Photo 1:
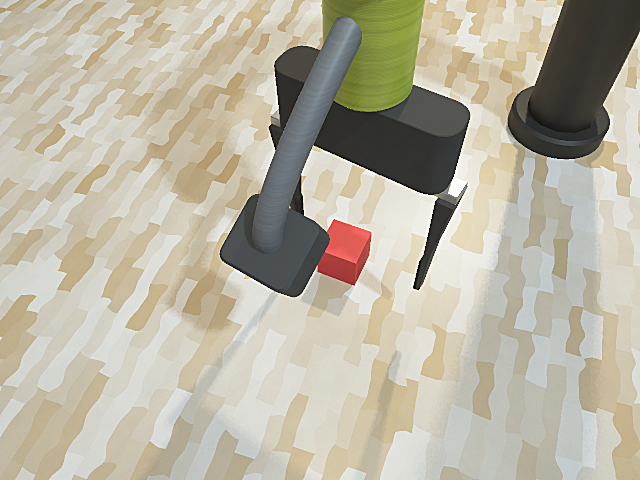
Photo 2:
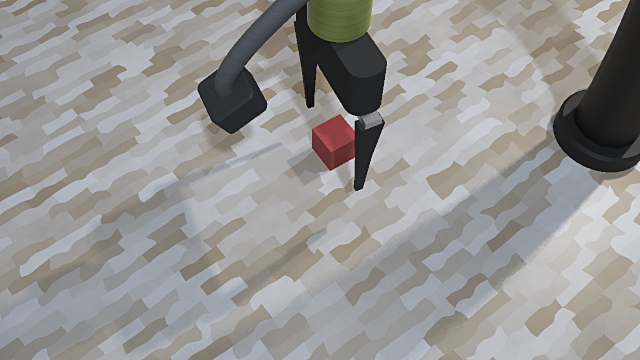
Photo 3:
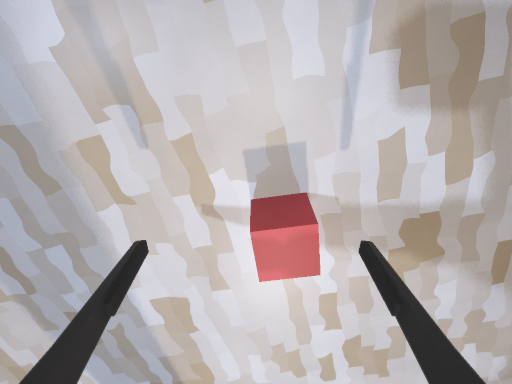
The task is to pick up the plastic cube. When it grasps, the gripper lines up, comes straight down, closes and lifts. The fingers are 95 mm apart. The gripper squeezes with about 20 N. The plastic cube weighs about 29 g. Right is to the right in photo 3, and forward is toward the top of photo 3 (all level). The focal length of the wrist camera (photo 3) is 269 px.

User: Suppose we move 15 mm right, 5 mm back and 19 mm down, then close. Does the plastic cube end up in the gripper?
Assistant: Yes.

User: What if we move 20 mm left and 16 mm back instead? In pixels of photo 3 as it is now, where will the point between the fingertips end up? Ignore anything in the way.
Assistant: [211, 272]
